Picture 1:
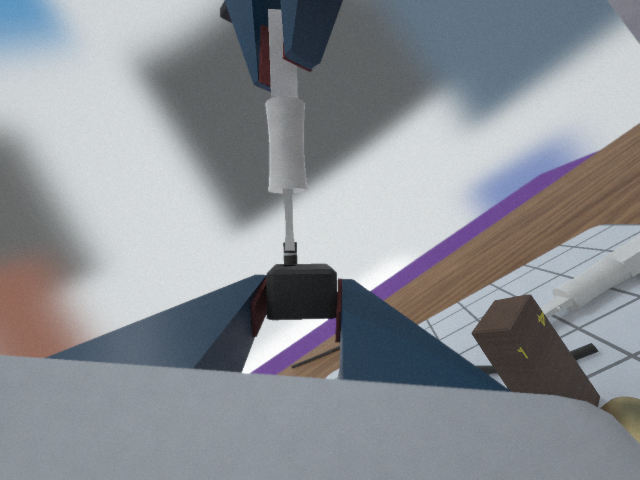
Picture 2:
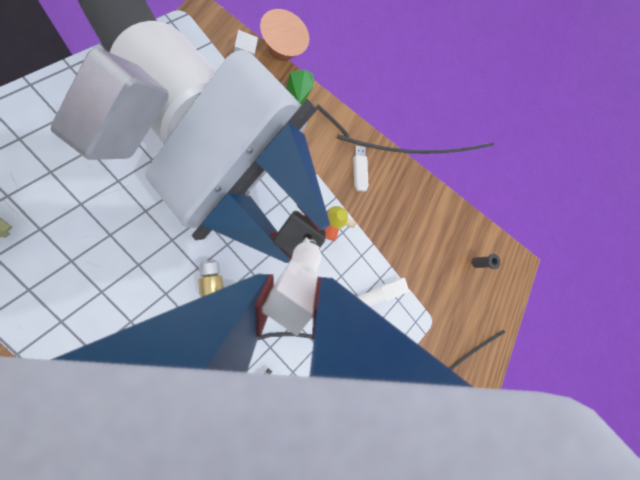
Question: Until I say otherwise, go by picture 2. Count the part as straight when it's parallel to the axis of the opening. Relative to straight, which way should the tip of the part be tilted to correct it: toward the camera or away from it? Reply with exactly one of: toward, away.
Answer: toward

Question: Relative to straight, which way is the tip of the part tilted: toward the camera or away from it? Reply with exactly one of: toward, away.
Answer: away

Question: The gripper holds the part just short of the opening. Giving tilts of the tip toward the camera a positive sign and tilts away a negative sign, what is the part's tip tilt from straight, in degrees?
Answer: -2°

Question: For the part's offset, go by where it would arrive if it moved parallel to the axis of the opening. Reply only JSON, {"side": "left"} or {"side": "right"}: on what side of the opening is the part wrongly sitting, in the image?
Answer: {"side": "right"}

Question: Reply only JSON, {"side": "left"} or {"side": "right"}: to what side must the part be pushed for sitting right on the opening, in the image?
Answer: {"side": "left"}

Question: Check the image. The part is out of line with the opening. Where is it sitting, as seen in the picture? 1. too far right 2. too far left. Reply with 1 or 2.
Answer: 1

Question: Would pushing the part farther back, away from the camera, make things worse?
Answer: Yes
